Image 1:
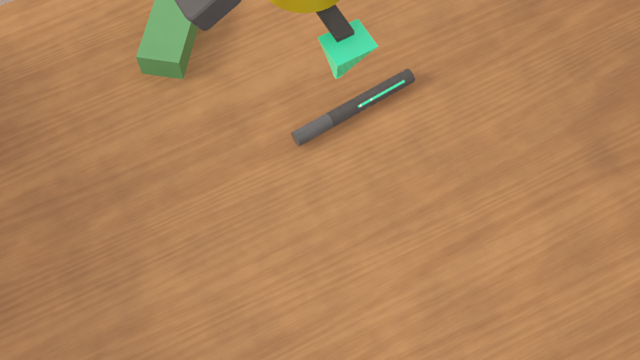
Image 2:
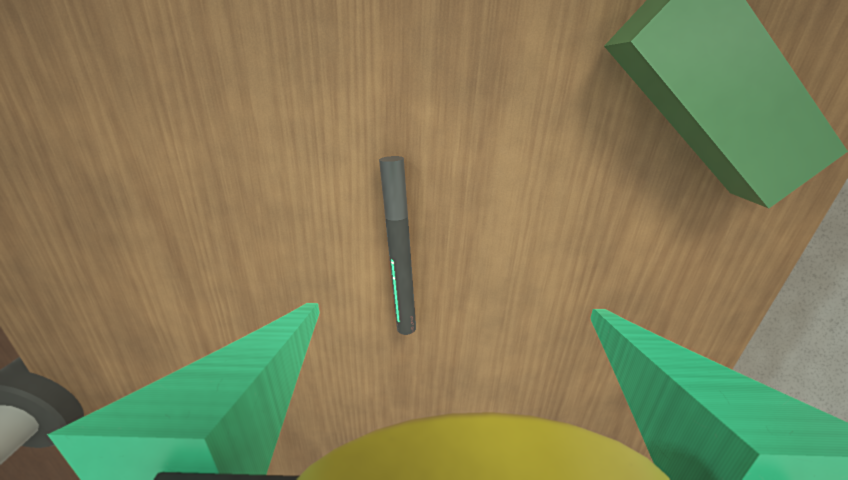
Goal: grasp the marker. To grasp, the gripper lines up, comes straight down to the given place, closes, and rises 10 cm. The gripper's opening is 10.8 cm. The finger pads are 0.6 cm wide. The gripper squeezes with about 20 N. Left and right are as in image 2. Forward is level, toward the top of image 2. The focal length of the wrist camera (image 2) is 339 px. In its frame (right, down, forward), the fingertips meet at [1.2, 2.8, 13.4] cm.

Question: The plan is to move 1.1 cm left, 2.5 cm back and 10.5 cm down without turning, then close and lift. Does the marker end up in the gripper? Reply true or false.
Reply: false

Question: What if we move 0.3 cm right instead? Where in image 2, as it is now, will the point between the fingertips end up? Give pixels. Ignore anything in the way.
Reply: [461, 310]

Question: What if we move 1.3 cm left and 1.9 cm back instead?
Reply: [420, 346]
